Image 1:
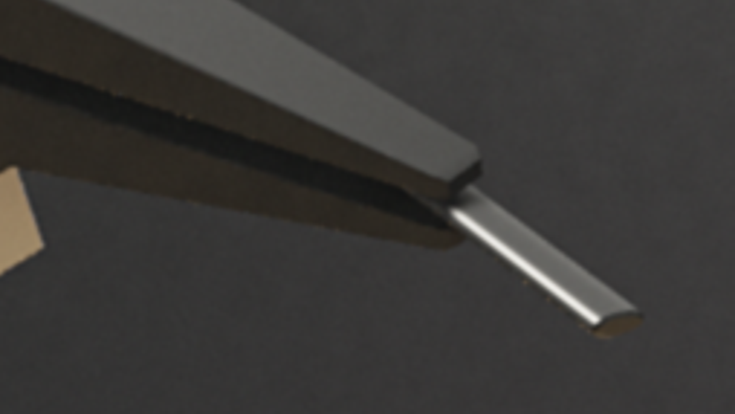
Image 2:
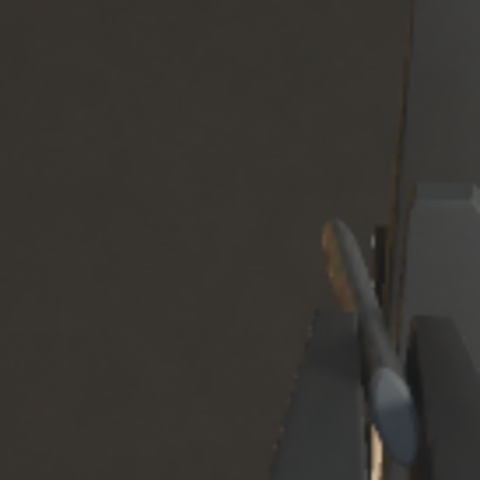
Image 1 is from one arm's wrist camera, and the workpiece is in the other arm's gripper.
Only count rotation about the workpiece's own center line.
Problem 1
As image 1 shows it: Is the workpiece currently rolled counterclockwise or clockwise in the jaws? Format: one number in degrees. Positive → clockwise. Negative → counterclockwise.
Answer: 20

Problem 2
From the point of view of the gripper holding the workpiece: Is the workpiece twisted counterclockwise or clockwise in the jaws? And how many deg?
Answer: 20° counterclockwise

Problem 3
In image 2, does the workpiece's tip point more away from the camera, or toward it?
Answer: Away

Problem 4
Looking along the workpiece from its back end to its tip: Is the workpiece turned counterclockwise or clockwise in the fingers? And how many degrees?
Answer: 20° counterclockwise
